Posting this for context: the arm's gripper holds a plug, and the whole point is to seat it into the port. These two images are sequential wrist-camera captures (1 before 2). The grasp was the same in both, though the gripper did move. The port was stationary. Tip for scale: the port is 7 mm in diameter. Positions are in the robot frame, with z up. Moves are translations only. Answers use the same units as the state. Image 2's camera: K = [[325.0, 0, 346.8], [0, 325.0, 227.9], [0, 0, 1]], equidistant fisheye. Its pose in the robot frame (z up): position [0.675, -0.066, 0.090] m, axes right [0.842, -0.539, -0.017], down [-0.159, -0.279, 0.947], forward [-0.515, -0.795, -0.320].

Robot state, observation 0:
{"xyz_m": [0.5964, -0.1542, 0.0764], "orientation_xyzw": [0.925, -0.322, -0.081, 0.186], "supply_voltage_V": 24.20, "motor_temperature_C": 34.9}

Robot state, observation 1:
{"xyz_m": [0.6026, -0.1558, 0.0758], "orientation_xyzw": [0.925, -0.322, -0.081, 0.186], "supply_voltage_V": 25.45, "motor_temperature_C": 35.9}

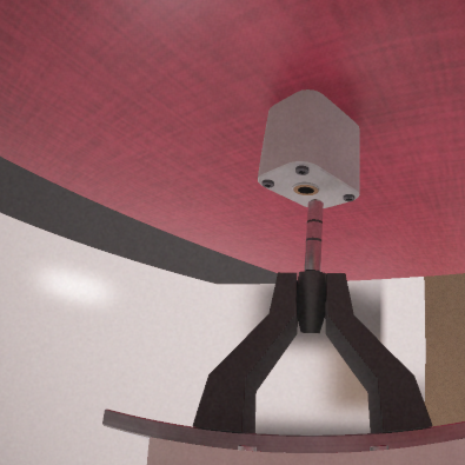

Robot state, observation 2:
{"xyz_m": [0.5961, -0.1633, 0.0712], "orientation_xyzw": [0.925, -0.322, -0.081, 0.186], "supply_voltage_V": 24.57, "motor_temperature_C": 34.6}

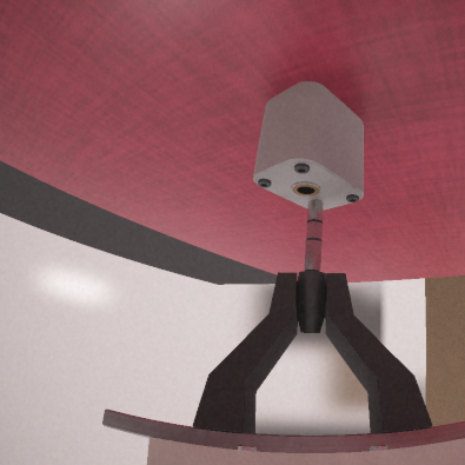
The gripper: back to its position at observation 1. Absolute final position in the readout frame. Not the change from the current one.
[0.6026, -0.1558, 0.0758]
